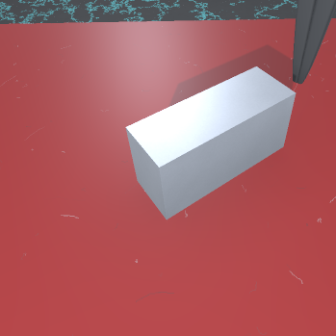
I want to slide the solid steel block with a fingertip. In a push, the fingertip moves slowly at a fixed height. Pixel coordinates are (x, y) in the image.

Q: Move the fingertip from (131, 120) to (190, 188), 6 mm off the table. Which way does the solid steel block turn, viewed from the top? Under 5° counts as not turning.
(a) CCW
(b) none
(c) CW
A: a
